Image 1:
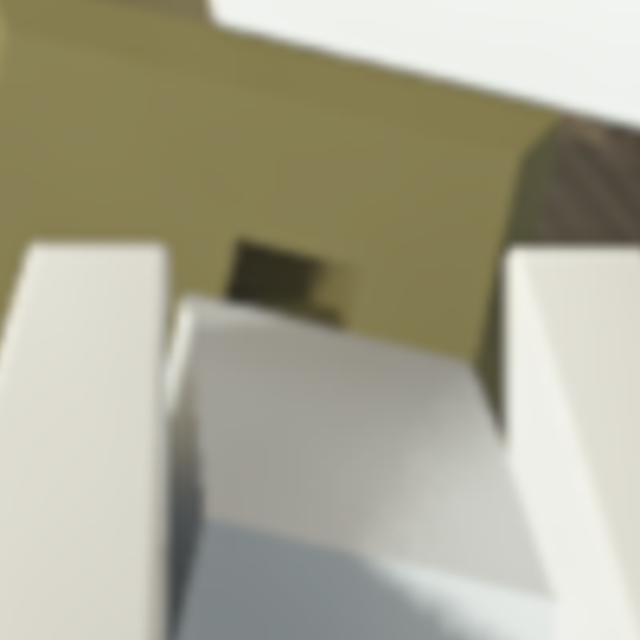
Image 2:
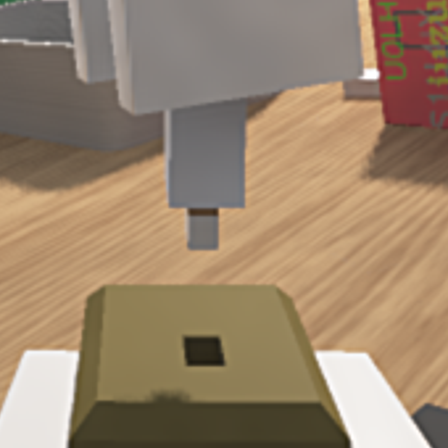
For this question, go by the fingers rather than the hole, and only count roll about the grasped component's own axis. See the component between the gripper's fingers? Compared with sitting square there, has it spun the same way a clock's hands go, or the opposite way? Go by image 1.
It has spun the same way as a clock's hands, by 13°.

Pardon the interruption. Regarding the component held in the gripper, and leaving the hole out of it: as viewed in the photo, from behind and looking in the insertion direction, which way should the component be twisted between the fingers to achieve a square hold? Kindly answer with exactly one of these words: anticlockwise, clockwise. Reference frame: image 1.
anticlockwise
